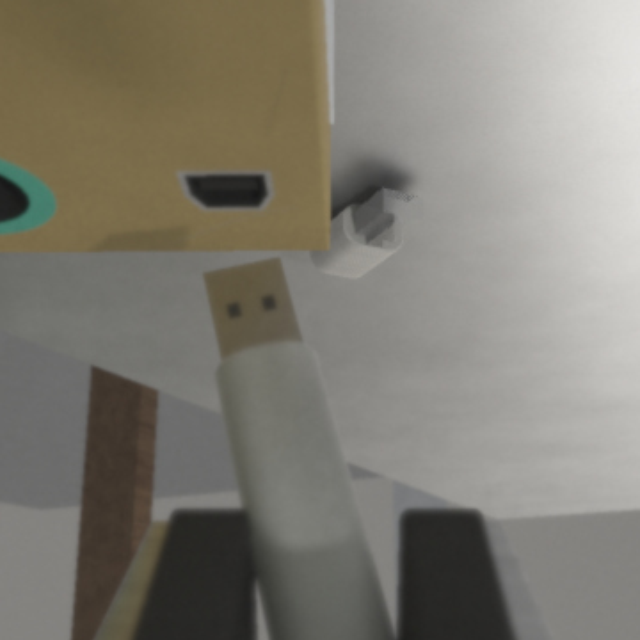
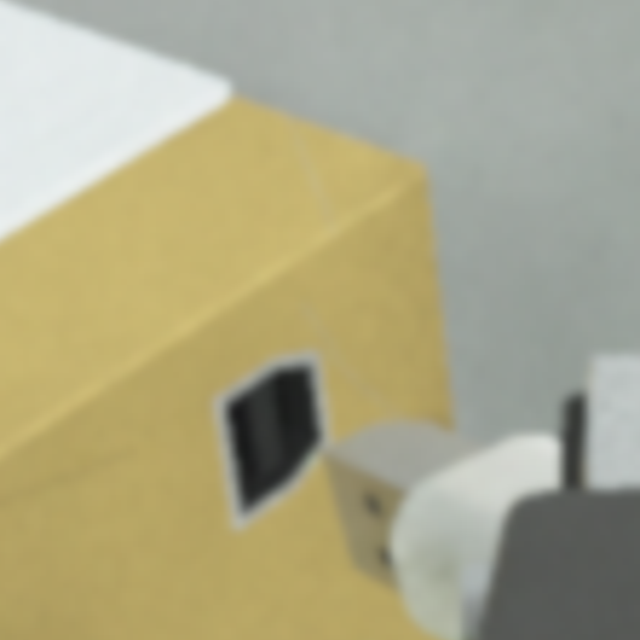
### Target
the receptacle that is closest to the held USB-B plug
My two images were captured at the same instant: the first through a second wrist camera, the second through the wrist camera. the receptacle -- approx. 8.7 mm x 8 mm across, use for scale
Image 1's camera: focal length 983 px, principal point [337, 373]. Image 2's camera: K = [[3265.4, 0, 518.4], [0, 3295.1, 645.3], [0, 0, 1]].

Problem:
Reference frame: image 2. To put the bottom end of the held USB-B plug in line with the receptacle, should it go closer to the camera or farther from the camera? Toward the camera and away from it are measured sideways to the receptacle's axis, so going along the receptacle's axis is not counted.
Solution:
farther
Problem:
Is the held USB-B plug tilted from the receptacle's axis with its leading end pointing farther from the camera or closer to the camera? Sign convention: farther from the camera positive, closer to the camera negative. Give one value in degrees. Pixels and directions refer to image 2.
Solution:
+21
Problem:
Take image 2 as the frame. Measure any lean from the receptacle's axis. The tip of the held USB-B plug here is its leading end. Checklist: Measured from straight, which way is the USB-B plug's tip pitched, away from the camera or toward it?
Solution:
The tip is pitched 21° away from the camera.
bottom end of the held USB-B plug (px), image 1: [245, 285]
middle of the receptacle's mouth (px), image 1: [228, 191]
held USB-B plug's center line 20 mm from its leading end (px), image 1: [284, 447]
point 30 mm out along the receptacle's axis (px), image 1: [219, 454]
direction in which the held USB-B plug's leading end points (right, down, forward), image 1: [-0.24, -0.81, 0.53]
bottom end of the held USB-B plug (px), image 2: [385, 484]
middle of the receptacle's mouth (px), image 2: [274, 431]
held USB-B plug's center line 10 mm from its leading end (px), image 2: [468, 525]
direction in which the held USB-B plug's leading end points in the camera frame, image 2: [-0.52, -0.27, 0.81]
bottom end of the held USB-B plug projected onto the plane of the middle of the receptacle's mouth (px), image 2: [238, 420]
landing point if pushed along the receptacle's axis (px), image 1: [248, 178]
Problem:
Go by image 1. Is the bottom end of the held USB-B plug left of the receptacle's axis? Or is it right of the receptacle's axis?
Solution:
right
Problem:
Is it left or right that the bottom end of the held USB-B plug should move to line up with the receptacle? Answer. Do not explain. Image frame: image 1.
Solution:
left
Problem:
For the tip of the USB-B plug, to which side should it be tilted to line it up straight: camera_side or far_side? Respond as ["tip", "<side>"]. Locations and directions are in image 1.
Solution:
["tip", "camera_side"]
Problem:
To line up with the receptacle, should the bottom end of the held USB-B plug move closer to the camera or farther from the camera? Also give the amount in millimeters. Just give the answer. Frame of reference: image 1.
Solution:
3.3 mm farther
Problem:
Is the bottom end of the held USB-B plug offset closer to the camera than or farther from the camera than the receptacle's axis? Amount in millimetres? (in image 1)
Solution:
3.3 mm closer
